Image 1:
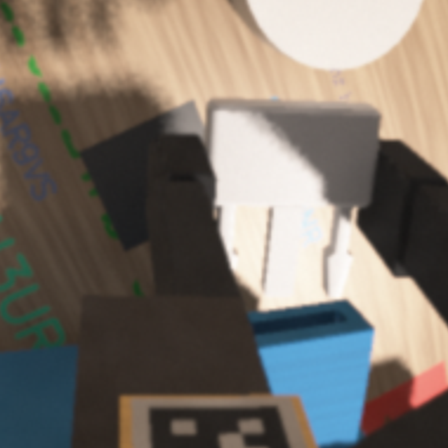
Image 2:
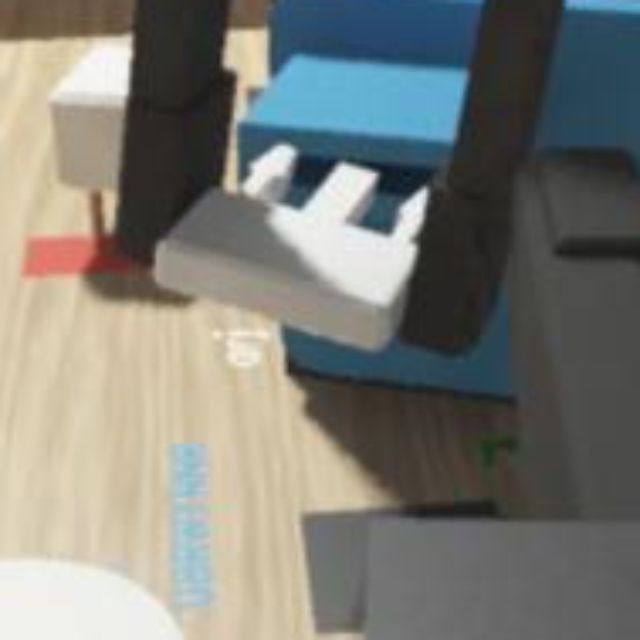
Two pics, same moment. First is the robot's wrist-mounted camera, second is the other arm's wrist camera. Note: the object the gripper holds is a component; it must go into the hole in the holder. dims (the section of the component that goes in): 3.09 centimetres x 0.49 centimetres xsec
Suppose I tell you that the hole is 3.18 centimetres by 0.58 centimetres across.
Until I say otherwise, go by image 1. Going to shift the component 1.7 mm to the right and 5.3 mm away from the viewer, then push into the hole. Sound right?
No. Tilt the component's back end 2 degrees to the left, pivoting on its leading end. Turn it 10 degrees anticlockwise, as seen from its back end. Then make that move, and push it straight in.
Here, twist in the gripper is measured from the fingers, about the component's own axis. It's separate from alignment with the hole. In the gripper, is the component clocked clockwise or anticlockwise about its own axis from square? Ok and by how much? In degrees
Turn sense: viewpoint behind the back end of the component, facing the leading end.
0 degrees
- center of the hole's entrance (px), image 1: x=281, y=324
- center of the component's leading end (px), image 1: x=276, y=292
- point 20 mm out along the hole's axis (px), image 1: x=287, y=244
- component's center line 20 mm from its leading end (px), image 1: x=286, y=204
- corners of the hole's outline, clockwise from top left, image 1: x=210, y=327, x=338, y=309, x=349, y=321, x=217, y=340
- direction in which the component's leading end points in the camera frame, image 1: [0.00, 0.94, 0.34]
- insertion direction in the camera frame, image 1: [0.04, 0.94, 0.35]
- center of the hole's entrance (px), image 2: x=354, y=176
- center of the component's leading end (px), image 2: x=358, y=181
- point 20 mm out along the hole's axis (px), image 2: x=320, y=226
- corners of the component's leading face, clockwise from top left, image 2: x=278, y=144, x=443, y=191, x=438, y=218, x=274, y=171
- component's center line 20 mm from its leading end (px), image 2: x=317, y=234
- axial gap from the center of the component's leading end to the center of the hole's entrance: 11.0 mm
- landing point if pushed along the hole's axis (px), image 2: x=375, y=154
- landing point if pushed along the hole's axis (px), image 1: x=272, y=336
